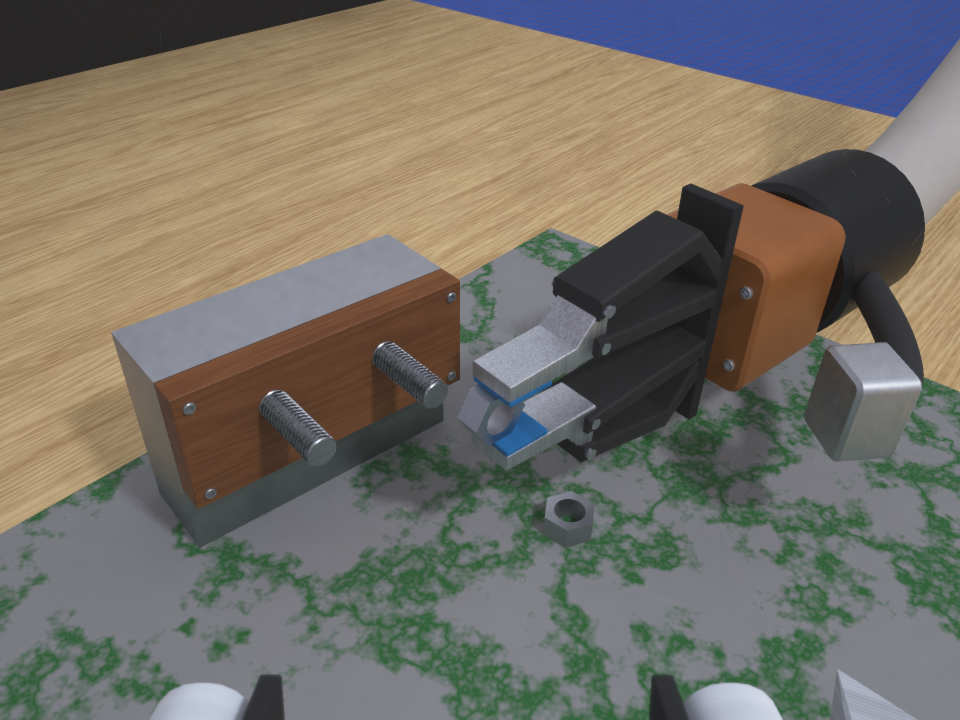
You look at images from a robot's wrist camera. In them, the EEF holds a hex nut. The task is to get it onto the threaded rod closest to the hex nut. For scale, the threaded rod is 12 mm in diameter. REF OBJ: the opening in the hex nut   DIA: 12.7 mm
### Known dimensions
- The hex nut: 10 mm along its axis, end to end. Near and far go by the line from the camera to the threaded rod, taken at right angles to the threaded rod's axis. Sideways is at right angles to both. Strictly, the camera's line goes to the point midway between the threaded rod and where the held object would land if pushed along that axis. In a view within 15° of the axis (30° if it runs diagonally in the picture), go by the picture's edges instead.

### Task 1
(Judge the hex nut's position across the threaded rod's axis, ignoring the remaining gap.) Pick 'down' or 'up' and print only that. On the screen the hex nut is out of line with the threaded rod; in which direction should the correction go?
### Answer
down

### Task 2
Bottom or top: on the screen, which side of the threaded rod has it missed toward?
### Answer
top

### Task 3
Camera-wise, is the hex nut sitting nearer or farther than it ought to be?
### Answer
nearer

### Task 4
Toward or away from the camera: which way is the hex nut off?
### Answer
Toward the camera
